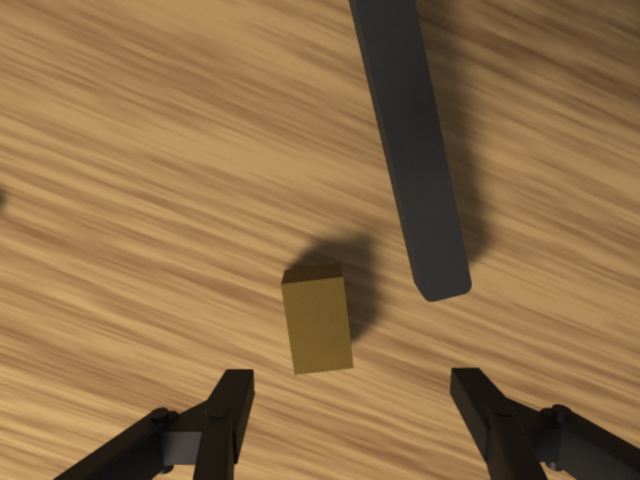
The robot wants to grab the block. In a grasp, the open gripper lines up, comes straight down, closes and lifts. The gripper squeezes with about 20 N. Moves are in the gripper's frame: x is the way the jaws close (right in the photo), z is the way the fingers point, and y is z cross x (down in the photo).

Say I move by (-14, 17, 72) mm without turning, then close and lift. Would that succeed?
No

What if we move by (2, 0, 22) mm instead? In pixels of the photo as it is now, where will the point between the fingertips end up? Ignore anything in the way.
(353, 349)

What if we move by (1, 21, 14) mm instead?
(352, 412)

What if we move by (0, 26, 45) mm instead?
(344, 379)

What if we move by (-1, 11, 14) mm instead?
(345, 387)

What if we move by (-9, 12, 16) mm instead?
(325, 386)

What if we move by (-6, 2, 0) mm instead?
(335, 387)
